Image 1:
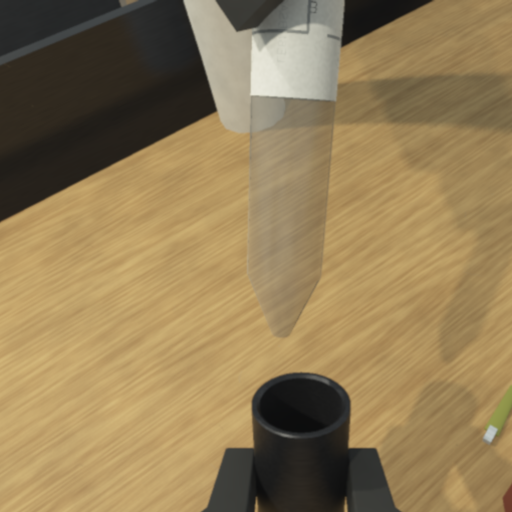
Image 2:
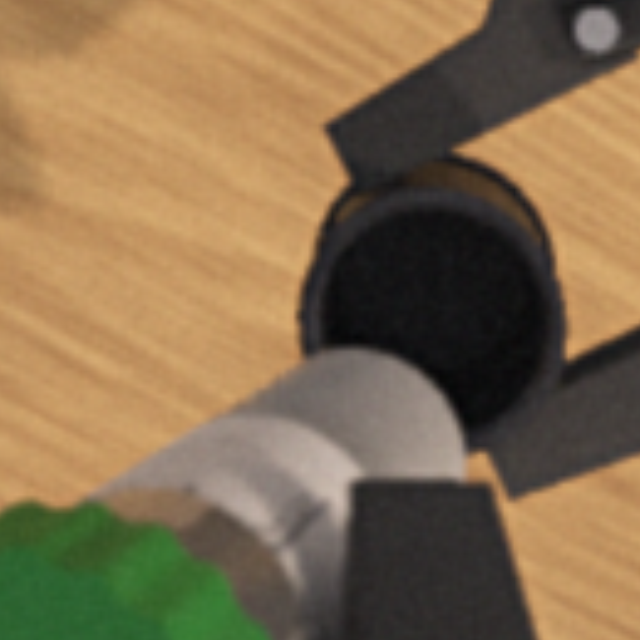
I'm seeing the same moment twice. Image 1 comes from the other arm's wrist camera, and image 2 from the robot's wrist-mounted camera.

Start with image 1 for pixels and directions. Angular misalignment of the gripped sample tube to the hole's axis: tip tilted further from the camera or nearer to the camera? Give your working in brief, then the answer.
If it were straight, the gripped sample tube would be seen about 58° from end-on
It's seen about 64° from end-on
Its tail end leans 64 - 58 = 6° further from the camera, so its tip points nearer to the camera
Answer: Nearer
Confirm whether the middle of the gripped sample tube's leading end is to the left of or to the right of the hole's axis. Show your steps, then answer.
Tip at [281, 333], hole at [301, 401]
Gap along the axis ≈ 17.1 mm
Pushed straight in, it lands at [282, 384]
Its miss has a component of 18.8 px to the left
Scale that way ≈ 3.54 px/mm
Offset = 18.8 / 3.54 = 5.3 mm
Answer: Left
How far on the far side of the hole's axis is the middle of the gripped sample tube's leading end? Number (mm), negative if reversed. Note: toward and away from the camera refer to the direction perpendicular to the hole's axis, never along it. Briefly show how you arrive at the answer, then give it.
Tip at [281, 333], hole at [301, 401]
Gap along the axis ≈ 17.1 mm
Pushed straight in, it lands at [282, 384]
Its miss has a component of 17.4 px further from the camera
Scale that way ≈ 2.26 px/mm
Offset = 17.4 / 2.26 = 7.7 mm
Answer: +7.7
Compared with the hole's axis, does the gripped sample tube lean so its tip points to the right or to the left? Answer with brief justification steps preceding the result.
Tip at [281, 333]
50 mm back along its center line: [291, 141]
If it were straight, that would be at [276, 144]
The difference has a component of 14.4 px to the right
At about 4.36 px/mm, that's 14.4 / 4.36 = 3.3 mm
Its tail end leans asin(3.3 / 50) = 4° that way, so its tip points to the left
Answer: Left
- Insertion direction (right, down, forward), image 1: [0.00, 0.88, 0.47]
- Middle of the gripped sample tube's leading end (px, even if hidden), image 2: [385, 432]
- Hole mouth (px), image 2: [431, 323]
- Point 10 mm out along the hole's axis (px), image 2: [430, 335]
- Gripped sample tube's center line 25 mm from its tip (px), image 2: [339, 475]
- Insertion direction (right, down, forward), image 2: [0.14, 0.10, 0.98]
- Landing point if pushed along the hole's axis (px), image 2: [389, 405]
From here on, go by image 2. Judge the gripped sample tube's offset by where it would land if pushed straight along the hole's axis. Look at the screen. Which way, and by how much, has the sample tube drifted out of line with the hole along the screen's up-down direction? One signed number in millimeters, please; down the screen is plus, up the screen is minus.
+8.3 mm
